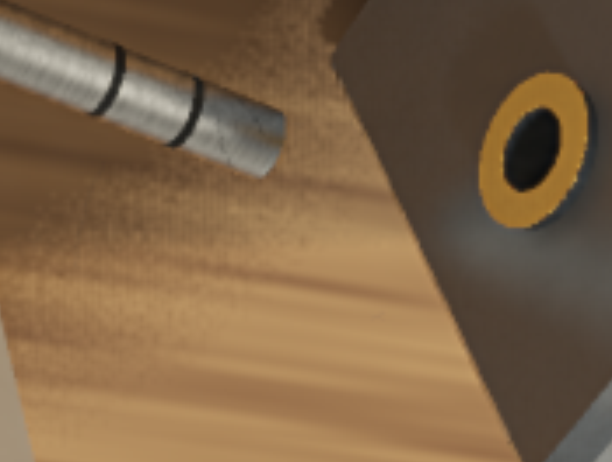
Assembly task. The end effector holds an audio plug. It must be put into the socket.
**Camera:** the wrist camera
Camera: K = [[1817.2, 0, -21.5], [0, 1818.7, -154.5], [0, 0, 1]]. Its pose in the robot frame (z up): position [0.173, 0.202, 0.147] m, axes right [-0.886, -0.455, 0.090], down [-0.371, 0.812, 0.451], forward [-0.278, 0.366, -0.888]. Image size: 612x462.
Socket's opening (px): [531, 149]
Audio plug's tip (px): [274, 147]
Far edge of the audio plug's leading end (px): [262, 142]
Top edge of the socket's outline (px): [547, 107]
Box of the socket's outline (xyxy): [502, 107, 562, 192]
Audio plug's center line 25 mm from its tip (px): [16, 45]
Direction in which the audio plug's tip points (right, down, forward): [0.88, 0.38, 0.27]
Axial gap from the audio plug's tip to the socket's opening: 8.3 mm
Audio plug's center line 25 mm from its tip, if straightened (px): [16, 47]
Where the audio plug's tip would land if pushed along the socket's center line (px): [354, 178]
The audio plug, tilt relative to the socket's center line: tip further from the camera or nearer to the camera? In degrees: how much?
Nearer, 0.2°
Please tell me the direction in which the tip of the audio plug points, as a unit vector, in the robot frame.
[-1.00, 0.00, 0.01]
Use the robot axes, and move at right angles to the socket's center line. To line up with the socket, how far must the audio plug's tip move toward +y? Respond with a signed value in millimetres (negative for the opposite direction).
-16.6
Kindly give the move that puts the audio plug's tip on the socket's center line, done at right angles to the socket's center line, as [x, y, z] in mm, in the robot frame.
[0.0, -16.6, 16.6]
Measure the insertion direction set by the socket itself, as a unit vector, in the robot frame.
[-1.00, 0.00, 0.00]
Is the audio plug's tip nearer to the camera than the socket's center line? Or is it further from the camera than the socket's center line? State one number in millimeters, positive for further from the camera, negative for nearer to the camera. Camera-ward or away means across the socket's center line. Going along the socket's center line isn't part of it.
+22.3
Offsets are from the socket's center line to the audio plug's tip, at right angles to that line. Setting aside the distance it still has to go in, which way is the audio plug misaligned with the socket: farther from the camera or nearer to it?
Farther
